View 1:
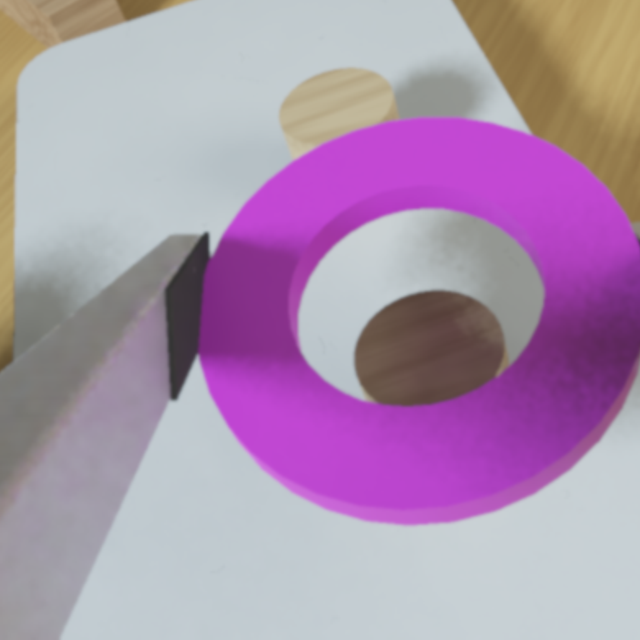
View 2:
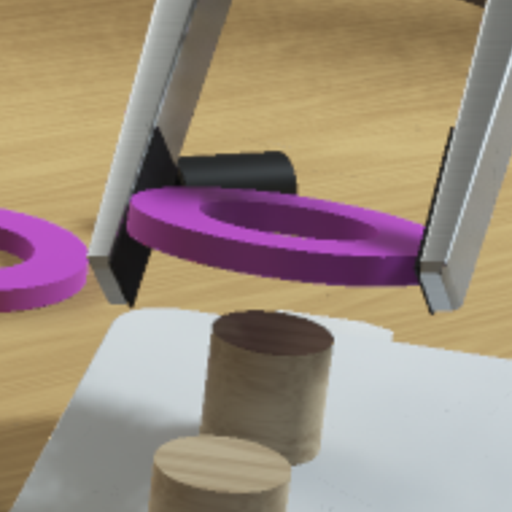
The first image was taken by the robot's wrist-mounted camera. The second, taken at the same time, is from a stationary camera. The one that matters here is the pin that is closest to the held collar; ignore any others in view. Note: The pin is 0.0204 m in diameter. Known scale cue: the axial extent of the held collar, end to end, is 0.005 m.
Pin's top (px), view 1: x=428, y=348
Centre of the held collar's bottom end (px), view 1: x=419, y=310
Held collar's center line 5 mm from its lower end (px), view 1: x=414, y=288
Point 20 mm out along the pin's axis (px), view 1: x=399, y=248
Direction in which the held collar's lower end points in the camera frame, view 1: [0.18, 0.59, 0.79]
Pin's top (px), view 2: x=272, y=332
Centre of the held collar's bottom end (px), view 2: x=285, y=250
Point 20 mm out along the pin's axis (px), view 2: x=286, y=218
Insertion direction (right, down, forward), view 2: [-0.12, 0.95, 0.28]
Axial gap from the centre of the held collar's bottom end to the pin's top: 13.1 mm
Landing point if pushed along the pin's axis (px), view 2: x=276, y=324
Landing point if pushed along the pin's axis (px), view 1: x=437, y=373
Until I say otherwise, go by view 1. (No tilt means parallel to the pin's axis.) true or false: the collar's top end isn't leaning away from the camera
true
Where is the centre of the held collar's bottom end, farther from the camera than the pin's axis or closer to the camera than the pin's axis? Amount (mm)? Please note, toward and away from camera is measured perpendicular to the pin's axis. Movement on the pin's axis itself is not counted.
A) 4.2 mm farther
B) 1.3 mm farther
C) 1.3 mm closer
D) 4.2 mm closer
D
